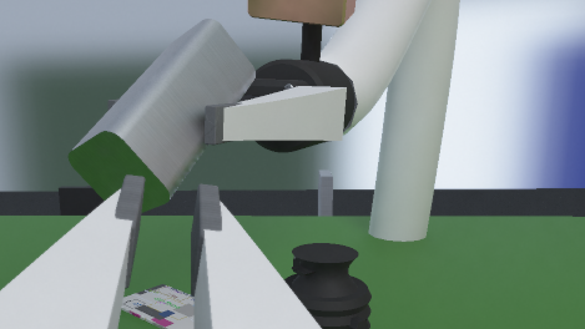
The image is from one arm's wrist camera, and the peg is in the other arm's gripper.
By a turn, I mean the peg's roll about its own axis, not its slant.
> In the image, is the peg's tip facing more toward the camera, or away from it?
Toward

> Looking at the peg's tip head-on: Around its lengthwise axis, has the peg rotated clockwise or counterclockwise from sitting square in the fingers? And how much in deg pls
29° counterclockwise
